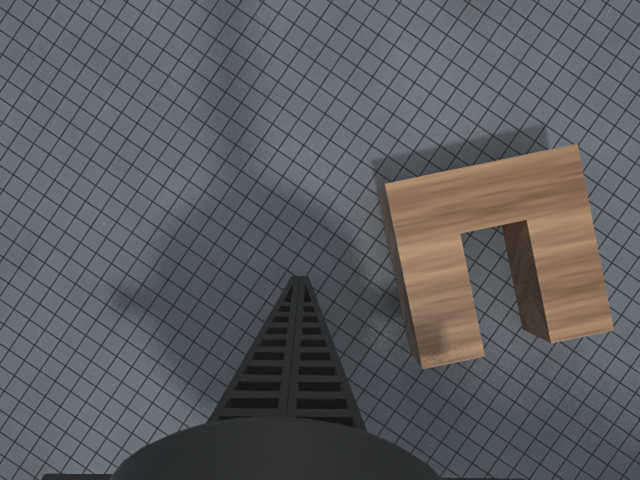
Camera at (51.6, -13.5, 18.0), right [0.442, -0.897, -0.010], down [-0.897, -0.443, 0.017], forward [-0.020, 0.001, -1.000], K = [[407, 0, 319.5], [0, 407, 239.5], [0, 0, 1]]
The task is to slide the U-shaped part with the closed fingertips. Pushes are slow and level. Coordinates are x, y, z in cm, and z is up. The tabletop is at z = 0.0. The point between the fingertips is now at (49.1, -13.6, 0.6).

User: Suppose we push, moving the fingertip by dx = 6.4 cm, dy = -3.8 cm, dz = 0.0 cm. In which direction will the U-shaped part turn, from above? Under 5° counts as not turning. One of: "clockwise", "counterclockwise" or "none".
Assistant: clockwise

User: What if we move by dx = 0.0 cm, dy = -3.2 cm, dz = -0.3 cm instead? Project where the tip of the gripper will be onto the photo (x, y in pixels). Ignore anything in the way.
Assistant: (367, 318)

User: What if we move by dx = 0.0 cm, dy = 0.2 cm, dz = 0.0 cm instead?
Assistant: (297, 285)
